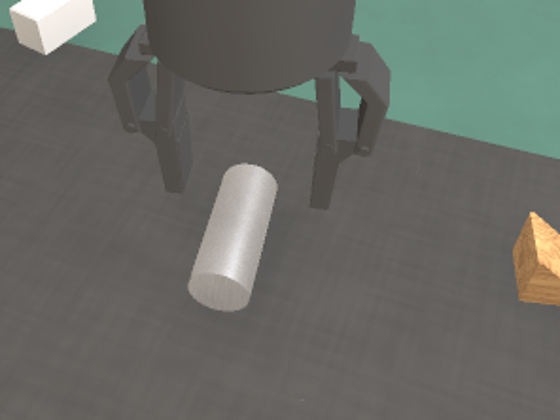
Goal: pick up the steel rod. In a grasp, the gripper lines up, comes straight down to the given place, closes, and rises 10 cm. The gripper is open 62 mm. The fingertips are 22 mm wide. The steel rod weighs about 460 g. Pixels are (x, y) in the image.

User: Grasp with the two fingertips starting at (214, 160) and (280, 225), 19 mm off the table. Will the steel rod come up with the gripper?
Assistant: No
